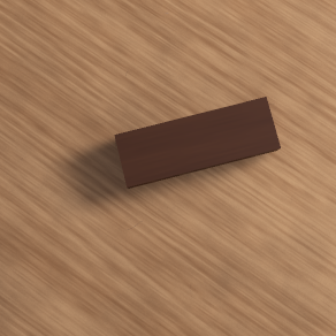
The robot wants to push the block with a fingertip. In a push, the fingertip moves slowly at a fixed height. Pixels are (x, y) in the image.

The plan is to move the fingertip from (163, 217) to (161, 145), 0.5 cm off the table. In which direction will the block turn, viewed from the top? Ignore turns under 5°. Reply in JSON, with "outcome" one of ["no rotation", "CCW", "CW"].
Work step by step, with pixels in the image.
In the image, it goes mostly up.
The center of mass is at (197, 142).
The push's line passes left of the center of mass.
Pushing up, left of the center of mass, turns it clockwise.
Answer: {"outcome": "CW"}
